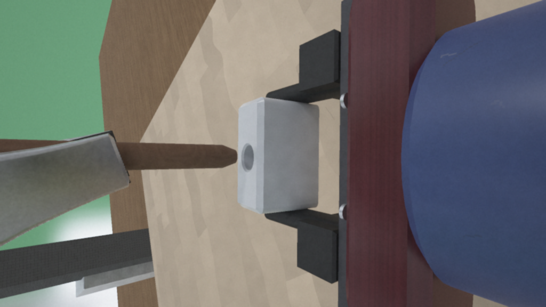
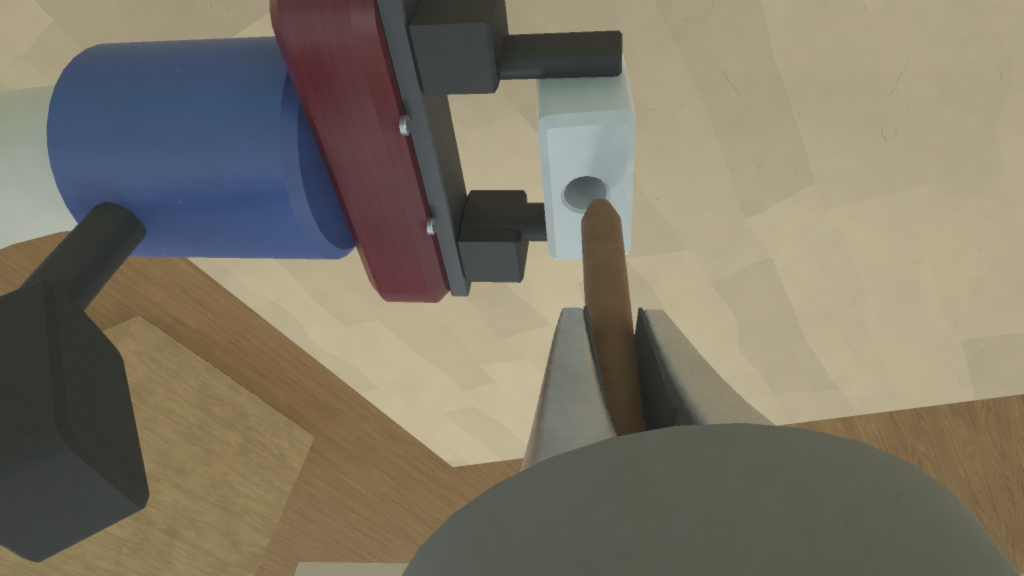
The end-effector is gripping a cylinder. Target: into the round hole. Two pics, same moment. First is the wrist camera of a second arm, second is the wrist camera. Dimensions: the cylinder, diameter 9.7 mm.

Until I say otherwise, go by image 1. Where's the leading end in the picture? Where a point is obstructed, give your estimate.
(234, 156)
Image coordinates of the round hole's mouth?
(247, 157)
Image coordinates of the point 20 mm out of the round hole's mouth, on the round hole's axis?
(199, 157)
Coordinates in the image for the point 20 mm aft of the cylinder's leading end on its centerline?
(186, 156)
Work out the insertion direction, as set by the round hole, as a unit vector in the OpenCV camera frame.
[0.85, 0.01, 0.52]
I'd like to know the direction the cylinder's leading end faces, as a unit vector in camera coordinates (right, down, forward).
[0.84, 0.01, 0.53]
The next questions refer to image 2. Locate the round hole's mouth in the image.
(585, 195)
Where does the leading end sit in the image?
(599, 207)
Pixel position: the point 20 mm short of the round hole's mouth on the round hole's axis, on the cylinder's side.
(590, 251)
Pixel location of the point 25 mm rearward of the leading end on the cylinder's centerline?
(605, 281)
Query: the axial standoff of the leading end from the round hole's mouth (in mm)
4
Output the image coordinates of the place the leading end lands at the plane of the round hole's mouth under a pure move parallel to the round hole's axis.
(598, 195)
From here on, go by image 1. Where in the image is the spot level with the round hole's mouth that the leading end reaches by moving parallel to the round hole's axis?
(244, 156)
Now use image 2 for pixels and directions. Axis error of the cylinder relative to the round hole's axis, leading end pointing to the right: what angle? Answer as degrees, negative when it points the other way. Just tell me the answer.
+1
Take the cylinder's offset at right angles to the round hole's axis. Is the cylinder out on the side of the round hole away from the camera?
Yes
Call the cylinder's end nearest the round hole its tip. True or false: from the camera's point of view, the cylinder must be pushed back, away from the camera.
False
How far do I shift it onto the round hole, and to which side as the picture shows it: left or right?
3 mm to the left
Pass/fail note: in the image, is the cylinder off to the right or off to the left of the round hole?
Off to the right
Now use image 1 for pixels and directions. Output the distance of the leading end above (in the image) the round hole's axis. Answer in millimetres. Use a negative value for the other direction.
0
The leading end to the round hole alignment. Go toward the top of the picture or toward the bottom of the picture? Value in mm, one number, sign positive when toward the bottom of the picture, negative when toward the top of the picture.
0
